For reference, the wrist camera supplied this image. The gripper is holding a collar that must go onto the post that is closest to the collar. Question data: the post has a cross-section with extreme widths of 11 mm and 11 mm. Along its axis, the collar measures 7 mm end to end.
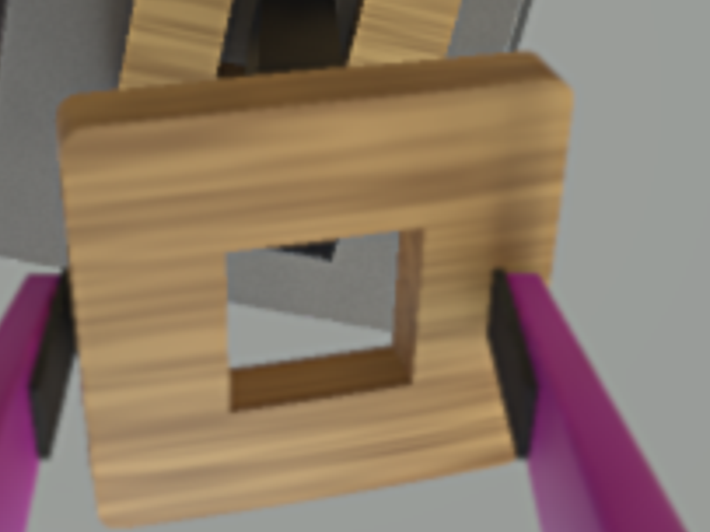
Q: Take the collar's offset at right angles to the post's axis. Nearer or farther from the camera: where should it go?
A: nearer
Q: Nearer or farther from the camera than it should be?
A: farther
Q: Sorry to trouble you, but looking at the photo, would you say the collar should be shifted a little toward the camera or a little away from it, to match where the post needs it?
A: toward
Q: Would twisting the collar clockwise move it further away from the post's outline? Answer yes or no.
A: No
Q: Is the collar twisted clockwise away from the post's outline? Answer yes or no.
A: No
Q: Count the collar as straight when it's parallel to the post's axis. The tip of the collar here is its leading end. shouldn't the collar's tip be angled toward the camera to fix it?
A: no
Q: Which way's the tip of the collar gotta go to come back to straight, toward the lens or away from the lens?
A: Away
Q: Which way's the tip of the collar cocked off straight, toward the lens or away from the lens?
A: Toward
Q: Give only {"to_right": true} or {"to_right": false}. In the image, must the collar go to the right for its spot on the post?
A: {"to_right": false}
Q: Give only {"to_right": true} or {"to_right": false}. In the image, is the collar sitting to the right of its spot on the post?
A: {"to_right": true}
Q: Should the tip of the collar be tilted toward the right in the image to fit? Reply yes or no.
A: yes
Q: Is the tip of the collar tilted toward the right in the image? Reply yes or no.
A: no
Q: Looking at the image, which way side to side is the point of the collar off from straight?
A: Left
